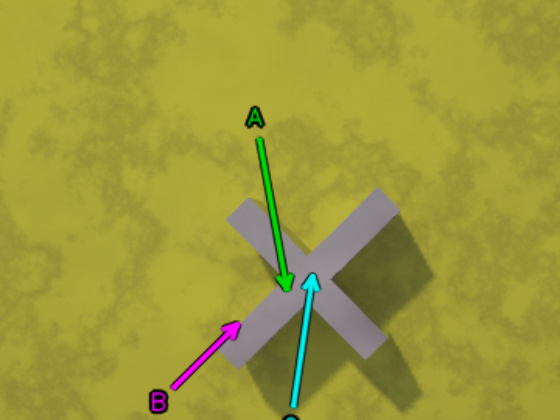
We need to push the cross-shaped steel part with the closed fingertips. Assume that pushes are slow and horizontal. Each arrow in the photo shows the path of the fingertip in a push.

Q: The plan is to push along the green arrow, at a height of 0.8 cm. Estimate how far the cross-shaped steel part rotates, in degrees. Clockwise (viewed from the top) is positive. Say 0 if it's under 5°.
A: -40
